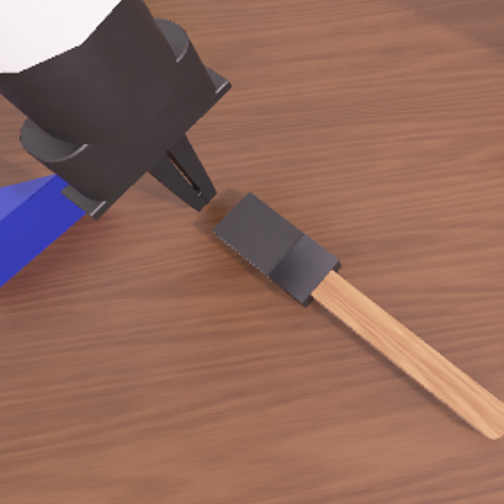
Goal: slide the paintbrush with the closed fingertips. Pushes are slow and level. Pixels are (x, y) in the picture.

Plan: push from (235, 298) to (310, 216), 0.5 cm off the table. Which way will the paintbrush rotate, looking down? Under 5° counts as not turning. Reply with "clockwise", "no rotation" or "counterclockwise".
clockwise
